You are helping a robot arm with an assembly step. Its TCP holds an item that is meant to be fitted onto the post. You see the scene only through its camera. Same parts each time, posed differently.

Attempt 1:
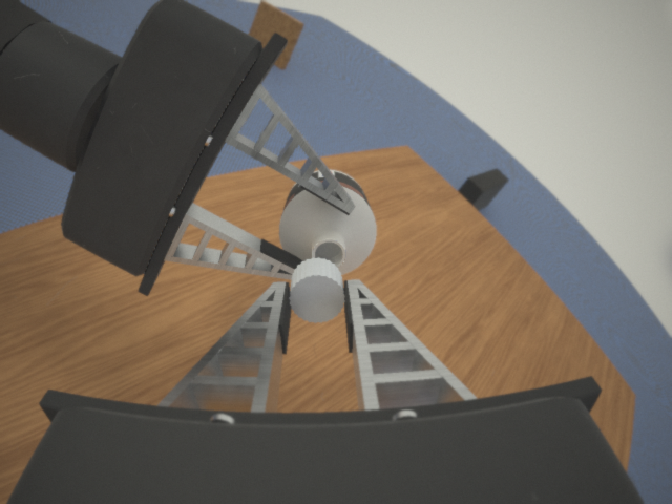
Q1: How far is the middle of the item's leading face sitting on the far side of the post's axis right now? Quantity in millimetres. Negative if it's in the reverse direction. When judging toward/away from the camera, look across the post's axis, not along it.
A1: -0.2

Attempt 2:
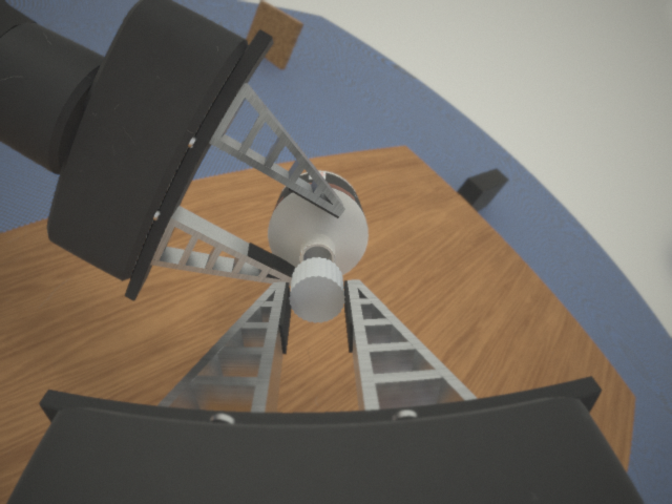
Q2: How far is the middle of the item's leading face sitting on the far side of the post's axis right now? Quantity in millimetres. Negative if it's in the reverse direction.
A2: 0.0

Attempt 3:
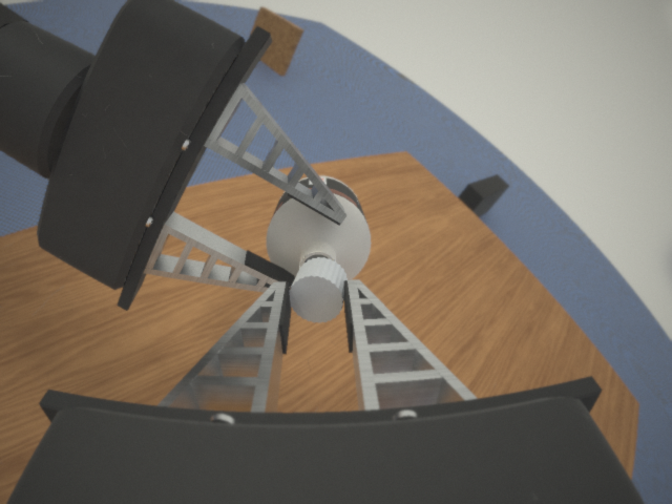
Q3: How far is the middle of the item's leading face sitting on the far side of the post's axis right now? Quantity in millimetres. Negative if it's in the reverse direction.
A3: +0.1

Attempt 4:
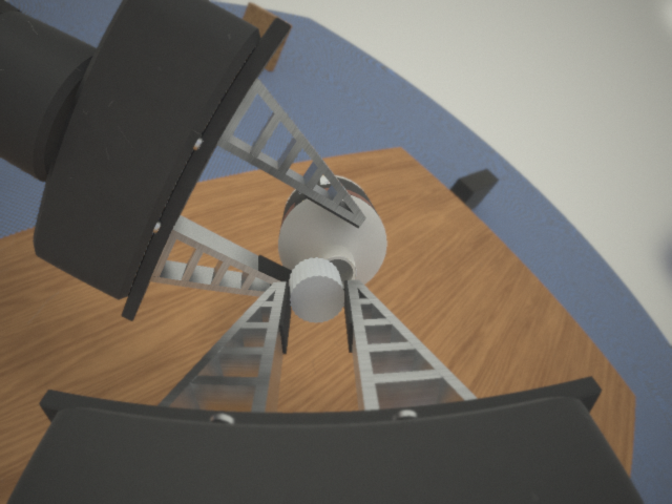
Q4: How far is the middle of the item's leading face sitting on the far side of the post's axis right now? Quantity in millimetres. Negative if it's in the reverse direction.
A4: +0.5

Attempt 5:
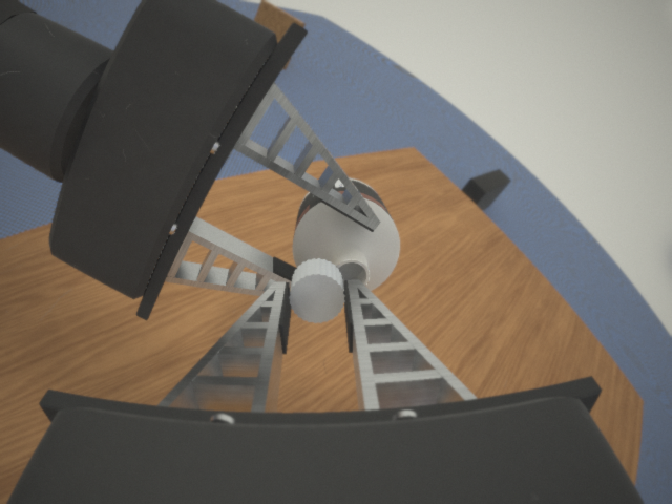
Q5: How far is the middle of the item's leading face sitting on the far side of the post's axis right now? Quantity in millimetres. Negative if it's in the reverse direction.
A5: -0.9

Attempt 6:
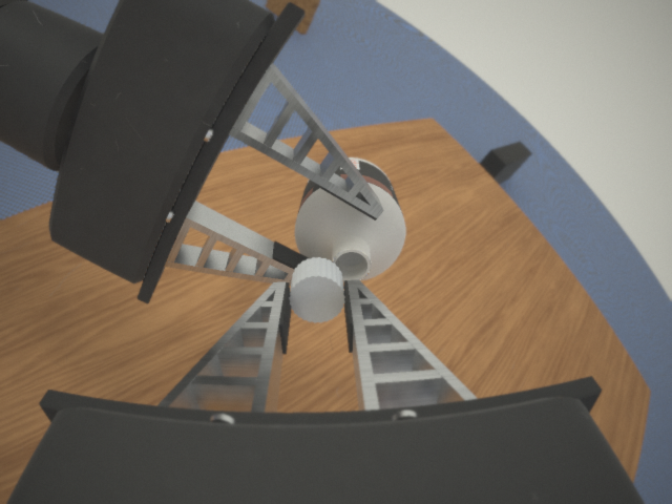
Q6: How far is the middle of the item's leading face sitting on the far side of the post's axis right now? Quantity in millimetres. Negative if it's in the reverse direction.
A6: +4.8

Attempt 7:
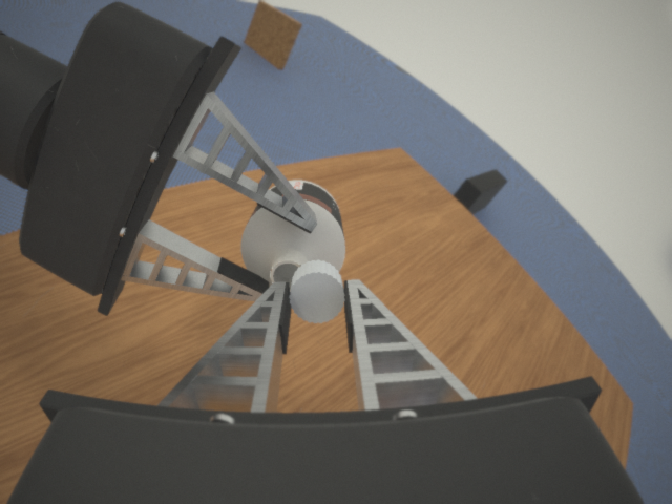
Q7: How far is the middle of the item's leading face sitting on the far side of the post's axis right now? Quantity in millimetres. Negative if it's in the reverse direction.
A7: -2.5

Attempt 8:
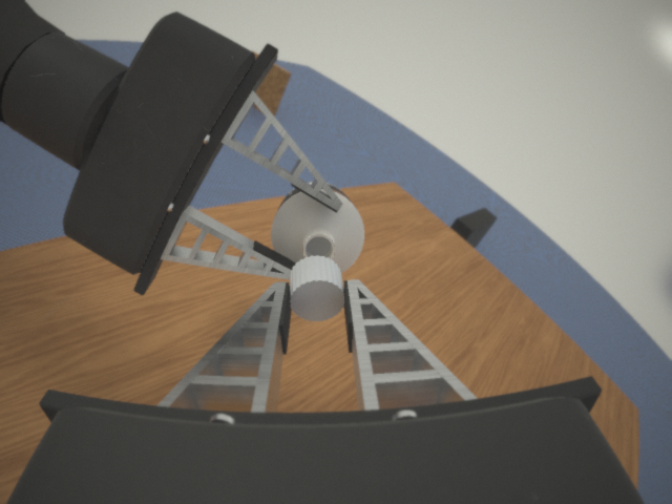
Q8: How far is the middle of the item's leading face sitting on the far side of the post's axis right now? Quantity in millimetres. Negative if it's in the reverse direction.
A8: +1.3
